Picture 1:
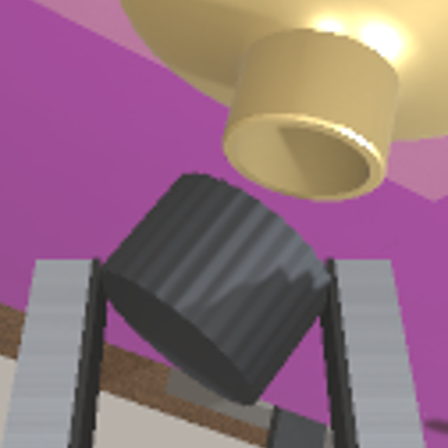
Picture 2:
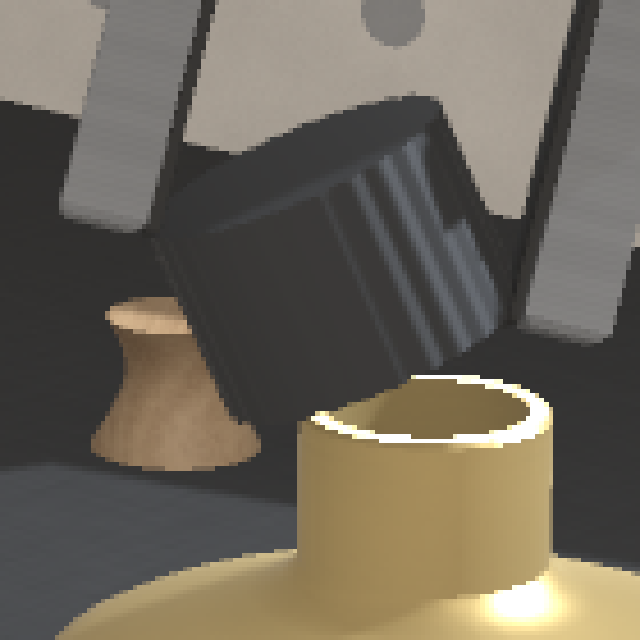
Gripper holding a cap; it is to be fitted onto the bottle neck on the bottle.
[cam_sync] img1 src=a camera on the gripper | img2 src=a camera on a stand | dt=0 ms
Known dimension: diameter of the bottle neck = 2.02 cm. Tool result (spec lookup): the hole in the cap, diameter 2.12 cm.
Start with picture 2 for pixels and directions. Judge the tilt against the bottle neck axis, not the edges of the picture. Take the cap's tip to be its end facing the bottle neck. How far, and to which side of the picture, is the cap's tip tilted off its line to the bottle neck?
24° to the right
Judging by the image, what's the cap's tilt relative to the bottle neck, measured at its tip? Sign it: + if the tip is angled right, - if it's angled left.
24°
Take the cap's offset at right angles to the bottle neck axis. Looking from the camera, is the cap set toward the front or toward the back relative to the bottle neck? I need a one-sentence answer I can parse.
It is set toward the front.
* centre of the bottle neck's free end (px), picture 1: [301, 162]
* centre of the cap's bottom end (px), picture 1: [252, 240]
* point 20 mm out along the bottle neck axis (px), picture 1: [268, 316]
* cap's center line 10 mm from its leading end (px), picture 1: [204, 299]
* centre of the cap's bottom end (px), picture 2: [374, 351]
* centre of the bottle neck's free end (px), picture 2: [426, 407]
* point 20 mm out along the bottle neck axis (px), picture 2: [432, 164]
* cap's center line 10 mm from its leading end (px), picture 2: [324, 237]
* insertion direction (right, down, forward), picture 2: [0.01, 0.96, 0.29]
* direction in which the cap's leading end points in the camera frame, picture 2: [0.42, 0.88, 0.22]
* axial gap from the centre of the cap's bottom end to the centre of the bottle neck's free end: 7.3 mm
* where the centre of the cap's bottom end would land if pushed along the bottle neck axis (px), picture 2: [372, 441]
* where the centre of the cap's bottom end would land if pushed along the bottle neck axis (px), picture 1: [264, 190]
